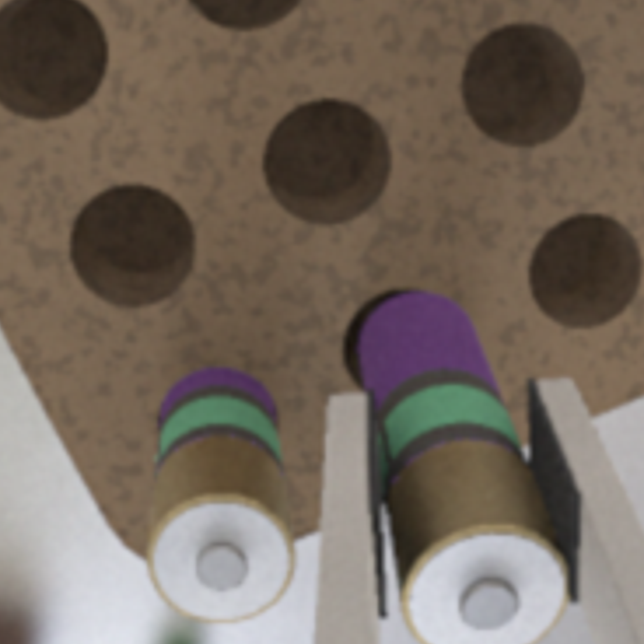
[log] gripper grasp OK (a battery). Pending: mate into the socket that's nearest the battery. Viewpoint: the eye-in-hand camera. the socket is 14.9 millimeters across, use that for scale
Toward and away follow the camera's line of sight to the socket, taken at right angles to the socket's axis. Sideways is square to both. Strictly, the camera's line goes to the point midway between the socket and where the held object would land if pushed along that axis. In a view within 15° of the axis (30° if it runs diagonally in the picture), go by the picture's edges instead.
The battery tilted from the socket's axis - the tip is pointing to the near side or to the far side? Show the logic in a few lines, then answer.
If it were straight, the battery would be seen about 22° from end-on
It's seen about 25° from end-on
Its tail end leans 25 - 22 = 3° to the far side, so its tip points to the near side
Answer: Near side
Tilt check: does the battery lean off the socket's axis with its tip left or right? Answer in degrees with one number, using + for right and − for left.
+5
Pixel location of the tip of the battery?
(417, 345)
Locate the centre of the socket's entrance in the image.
(402, 346)
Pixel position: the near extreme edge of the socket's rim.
(376, 295)
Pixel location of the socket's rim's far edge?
(428, 396)
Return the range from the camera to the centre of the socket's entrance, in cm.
13.4 cm
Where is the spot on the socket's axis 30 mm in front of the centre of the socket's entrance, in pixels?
(452, 447)
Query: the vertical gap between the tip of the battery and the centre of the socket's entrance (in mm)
0.9 mm
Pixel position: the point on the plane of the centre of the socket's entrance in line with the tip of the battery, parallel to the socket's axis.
(416, 343)
